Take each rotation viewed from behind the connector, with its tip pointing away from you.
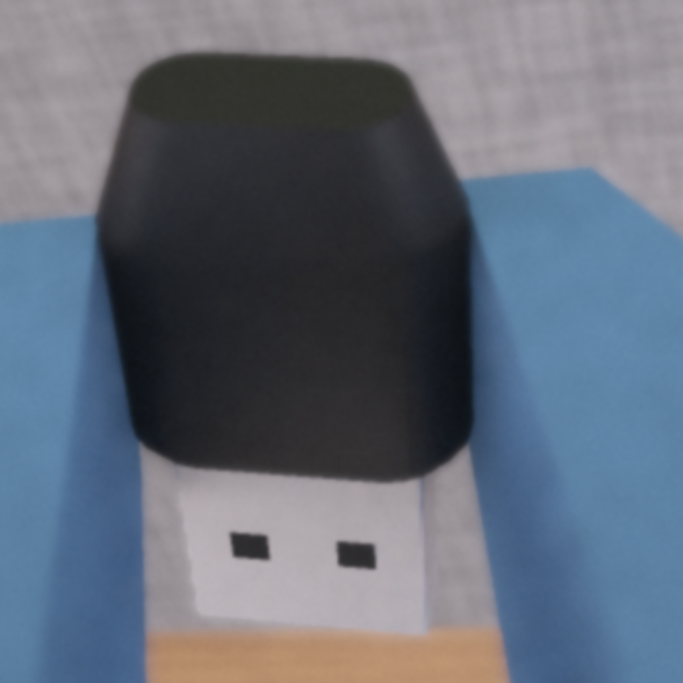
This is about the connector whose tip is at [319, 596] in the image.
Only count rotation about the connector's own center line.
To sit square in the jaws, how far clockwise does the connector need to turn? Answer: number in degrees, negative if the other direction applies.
-15
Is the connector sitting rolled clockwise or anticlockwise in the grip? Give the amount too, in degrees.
15° clockwise
